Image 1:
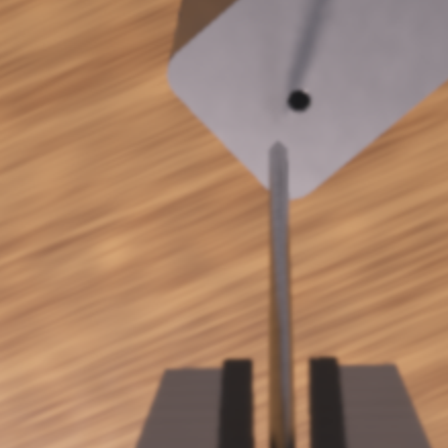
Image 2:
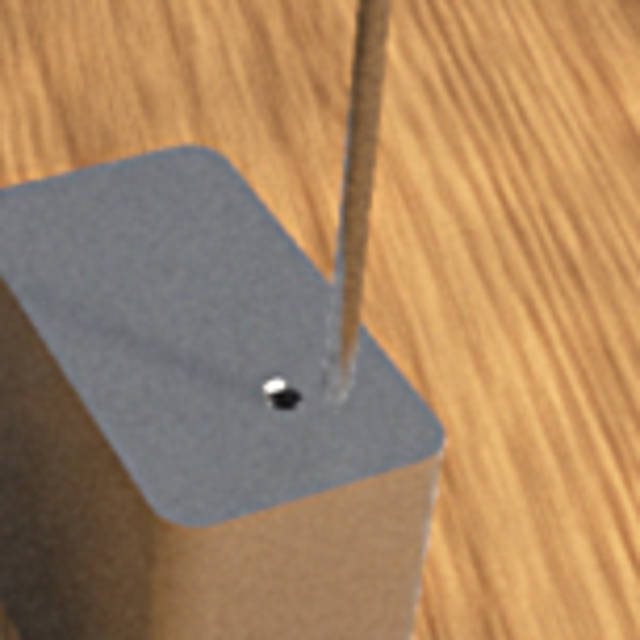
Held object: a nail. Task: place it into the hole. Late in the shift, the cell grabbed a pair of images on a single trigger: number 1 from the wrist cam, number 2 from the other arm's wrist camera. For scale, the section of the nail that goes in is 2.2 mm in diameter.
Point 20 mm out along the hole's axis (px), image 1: (303, 167)

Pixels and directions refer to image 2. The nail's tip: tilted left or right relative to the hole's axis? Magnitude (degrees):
1° right
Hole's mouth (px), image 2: (283, 396)
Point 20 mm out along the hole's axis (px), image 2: (303, 181)
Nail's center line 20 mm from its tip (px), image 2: (356, 194)
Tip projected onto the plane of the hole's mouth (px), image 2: (332, 430)

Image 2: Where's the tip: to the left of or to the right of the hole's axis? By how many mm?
4 mm right

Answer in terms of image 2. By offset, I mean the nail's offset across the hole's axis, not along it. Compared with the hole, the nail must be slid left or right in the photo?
Left
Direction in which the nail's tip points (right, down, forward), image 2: [0.01, 0.78, 0.63]
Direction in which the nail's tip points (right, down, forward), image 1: [-0.01, -0.26, 0.96]
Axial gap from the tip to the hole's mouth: 2 mm
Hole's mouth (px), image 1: (299, 101)
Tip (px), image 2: (334, 413)

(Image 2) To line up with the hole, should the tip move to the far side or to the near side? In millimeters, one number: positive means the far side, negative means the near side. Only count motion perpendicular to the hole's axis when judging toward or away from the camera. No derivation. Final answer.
+3

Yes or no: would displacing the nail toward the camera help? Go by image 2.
No
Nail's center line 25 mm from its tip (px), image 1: (279, 232)
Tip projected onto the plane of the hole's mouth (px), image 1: (278, 136)
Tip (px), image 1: (278, 141)
